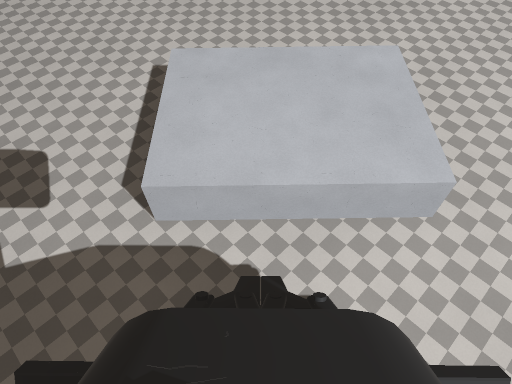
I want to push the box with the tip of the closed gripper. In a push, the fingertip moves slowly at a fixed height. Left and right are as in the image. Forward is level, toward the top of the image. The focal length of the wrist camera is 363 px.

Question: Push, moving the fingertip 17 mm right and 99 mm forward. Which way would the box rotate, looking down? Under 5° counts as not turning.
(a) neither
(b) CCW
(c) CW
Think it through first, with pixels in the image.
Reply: The push goes from (260, 296) to (287, 128).
In the image, it goes mostly up.
The center of mass is at (288, 124).
The push's line passes through the center of mass.
Pushing up, through the center of mass, slides it with almost no turn.
Answer: a
